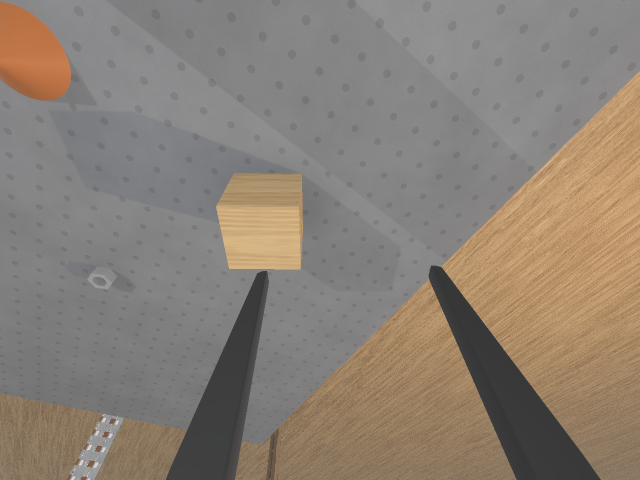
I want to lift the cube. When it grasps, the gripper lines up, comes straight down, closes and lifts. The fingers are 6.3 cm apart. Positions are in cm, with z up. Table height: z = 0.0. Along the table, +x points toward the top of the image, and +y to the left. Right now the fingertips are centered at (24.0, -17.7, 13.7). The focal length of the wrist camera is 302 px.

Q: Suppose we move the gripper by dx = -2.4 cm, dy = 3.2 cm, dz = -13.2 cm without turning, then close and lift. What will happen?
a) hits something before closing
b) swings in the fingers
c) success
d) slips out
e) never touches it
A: a

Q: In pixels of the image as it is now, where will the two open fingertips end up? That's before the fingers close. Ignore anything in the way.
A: (252, 184) and (331, 182)
